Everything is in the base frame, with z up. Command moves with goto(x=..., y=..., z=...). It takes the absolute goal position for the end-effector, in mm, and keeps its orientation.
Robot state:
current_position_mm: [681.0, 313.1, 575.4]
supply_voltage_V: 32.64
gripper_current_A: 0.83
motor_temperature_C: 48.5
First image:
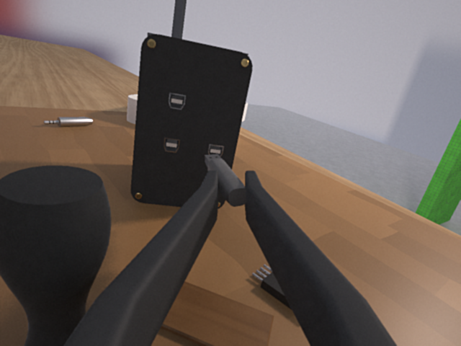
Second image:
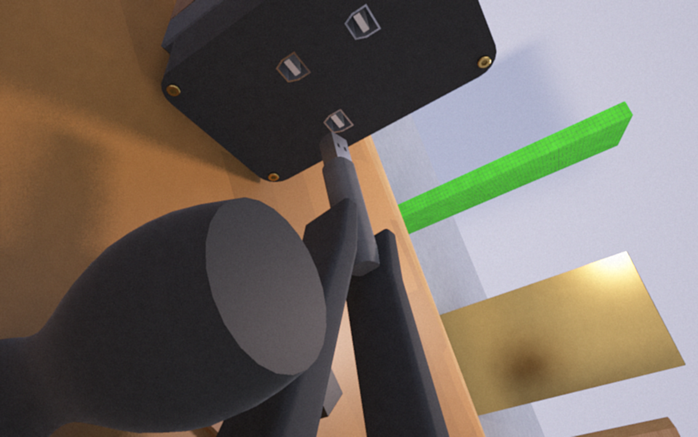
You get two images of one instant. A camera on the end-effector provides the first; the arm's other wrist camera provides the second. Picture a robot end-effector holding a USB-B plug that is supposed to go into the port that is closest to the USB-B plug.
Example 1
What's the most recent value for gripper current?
0.83 A
